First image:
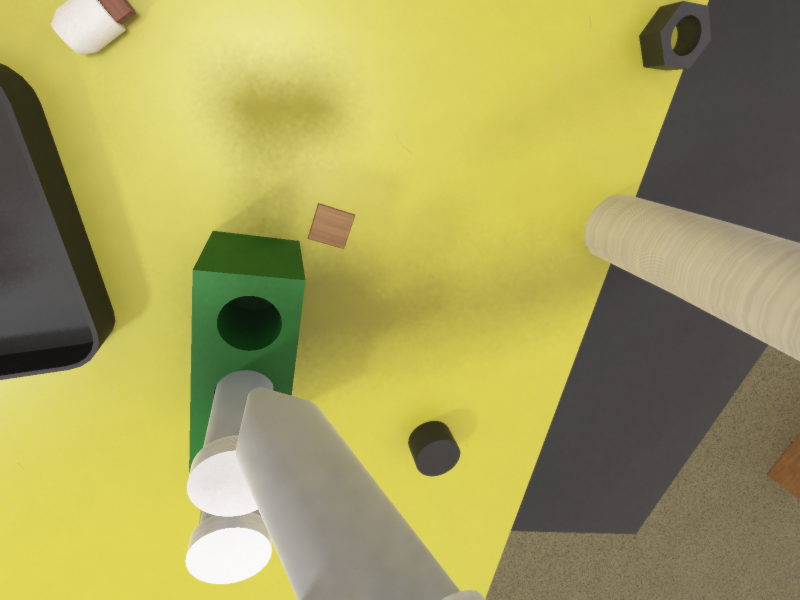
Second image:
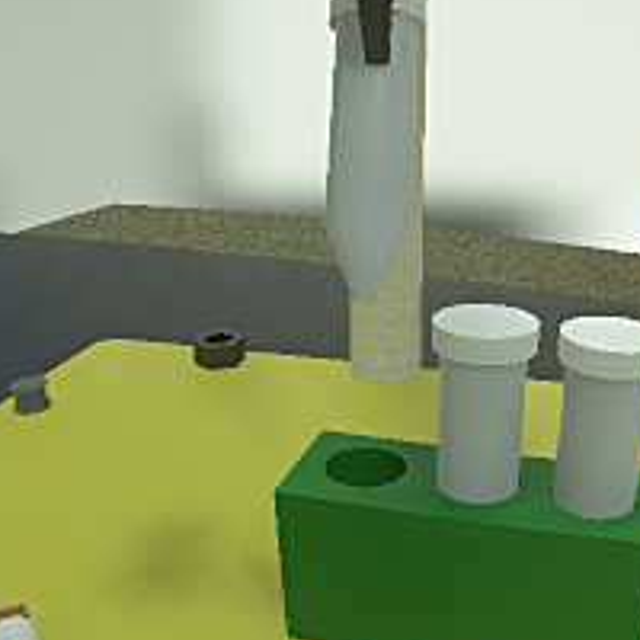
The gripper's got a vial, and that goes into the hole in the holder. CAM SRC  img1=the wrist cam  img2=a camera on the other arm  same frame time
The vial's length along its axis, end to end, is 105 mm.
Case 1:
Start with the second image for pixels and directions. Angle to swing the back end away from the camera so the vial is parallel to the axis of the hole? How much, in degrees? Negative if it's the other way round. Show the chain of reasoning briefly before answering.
If it were straight, the vial would be seen about 73° from end-on
It's seen about 92° from end-on
Its back end leans 92 - 73 = 19° farther from the camera, so its tip points closer to the camera
Final answer: -19
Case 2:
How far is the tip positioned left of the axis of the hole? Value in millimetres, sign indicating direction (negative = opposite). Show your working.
Tip at (363, 301), hole at (365, 466)
Gap along the axis ≈ 59.1 mm
Pushed straight in, it lands at (365, 458)
Its miss has a component of 0.0 px right
Scale that way ≈ 2.79 px/mm
Offset = 0.0 / 2.79 = 0.0 mm
Final answer: 0.0
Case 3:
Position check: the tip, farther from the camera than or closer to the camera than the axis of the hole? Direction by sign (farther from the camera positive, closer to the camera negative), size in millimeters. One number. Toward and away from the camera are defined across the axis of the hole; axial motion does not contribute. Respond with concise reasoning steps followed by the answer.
The second image: tip at (363, 301), hole at (365, 466)
The first image: tip at (257, 395), hole at (250, 324)
Let g be the gap along the axis, d the offset away from the second image's camera, and s the offset to the right in the second image
s ≈ 0.0 mm
In the second image it looks 54.5 mm out along the axis: 0.87 g + 0.49 d = 54.5
In the first image it looks 5.5 mm across the axis (right is positive): 0.94 d + 0.35 s = 5.5
Solving: g = 59.3 mm, d = 5.9 mm
Final answer: 5.9
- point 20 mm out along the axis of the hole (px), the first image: (247, 344)
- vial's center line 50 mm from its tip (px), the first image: (315, 493)
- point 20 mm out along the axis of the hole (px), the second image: (364, 415)
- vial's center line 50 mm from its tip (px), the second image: (370, 153)
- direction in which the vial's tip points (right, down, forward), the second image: [-0.04, 1.00, 0.06]
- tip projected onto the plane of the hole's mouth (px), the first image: (262, 321)
